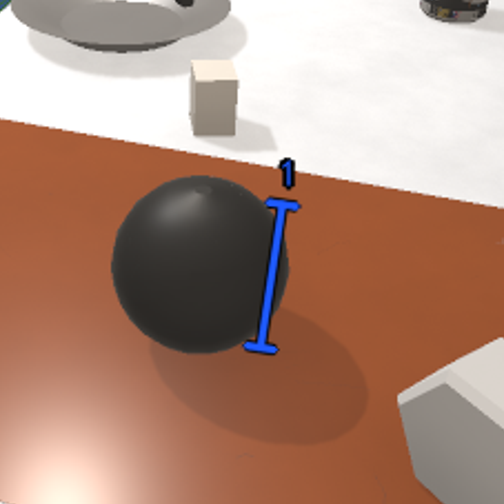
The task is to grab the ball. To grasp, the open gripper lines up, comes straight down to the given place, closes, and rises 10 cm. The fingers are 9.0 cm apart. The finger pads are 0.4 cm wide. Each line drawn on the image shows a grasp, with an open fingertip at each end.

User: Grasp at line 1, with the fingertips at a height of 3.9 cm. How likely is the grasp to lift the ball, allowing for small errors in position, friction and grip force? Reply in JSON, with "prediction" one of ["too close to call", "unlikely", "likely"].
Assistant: {"prediction": "unlikely"}
